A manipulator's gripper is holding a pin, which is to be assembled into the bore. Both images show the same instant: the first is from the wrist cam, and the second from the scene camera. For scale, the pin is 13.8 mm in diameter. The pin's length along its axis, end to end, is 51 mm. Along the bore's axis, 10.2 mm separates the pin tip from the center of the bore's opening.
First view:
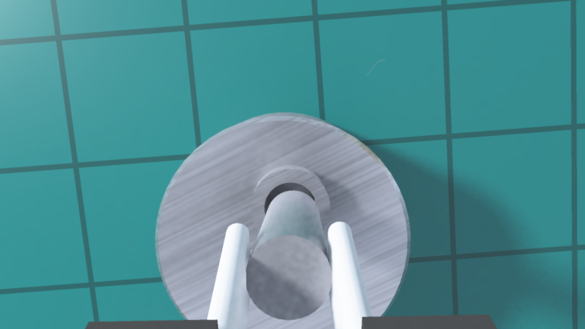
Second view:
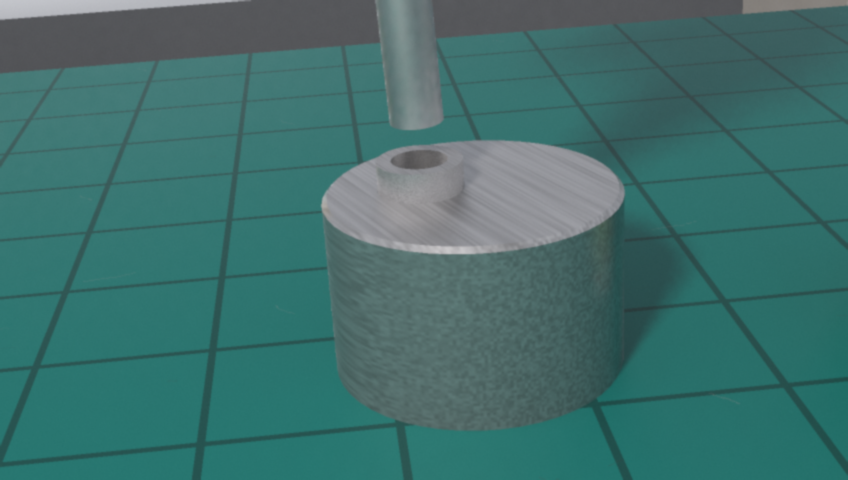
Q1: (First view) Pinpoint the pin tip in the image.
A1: (293, 216)

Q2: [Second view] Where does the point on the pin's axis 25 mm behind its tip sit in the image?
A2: (406, 24)

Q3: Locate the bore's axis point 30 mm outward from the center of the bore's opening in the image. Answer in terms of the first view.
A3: (290, 237)

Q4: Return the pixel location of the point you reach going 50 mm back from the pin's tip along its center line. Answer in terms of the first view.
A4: (288, 275)

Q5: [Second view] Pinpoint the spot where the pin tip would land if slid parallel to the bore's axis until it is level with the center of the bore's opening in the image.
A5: (419, 158)

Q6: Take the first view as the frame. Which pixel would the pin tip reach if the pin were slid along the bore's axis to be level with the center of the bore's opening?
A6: (293, 208)

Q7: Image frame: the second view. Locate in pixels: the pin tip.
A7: (416, 120)

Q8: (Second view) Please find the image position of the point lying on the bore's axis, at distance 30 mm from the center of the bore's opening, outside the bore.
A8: (412, 45)

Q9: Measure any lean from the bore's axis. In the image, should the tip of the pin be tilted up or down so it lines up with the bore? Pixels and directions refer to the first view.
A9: up

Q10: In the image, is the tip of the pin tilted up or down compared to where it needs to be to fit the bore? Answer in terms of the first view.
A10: down

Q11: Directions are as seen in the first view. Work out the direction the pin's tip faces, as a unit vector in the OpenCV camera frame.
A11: [0.01, -0.08, 1.00]

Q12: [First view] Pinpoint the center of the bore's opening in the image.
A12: (290, 208)

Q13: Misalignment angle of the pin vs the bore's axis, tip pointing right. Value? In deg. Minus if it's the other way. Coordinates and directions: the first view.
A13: 1

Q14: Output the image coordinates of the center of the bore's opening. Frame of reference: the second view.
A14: (419, 159)

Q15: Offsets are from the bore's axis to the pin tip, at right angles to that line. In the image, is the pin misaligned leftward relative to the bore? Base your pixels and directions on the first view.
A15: No
